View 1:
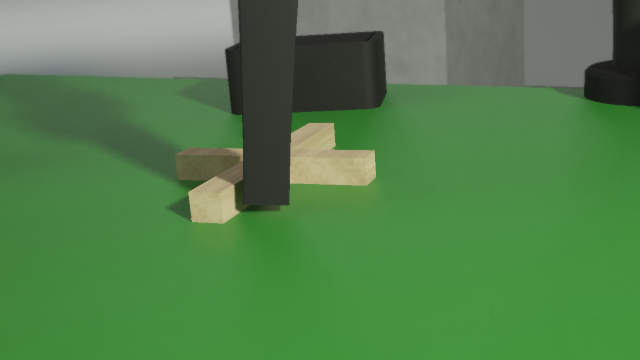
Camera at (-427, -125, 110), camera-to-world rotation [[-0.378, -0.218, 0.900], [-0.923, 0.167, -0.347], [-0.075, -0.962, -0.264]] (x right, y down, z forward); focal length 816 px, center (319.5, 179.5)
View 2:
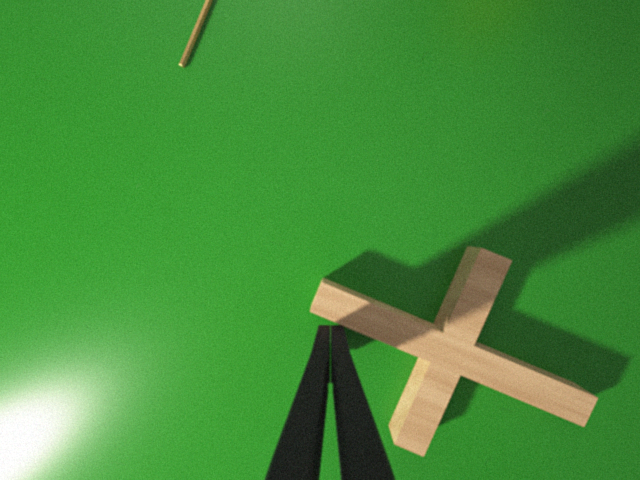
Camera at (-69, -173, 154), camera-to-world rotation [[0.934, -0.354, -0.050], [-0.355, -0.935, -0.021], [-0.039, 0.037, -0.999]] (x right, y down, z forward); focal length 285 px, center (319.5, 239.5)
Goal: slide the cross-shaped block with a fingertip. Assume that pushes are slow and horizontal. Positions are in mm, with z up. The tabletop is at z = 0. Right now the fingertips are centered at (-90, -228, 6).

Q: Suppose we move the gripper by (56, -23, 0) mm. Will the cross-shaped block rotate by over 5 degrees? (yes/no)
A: no
